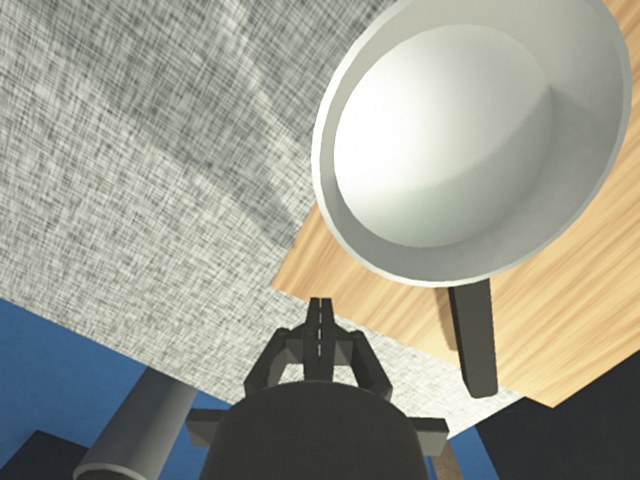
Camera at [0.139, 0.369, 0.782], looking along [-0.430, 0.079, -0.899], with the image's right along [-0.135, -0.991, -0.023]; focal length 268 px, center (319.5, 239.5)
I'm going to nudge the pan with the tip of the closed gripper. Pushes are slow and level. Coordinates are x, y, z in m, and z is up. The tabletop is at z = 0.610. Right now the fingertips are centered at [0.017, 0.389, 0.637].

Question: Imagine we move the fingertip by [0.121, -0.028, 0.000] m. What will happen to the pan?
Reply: It slides, and turns clockwise by about 35° (seen from above).
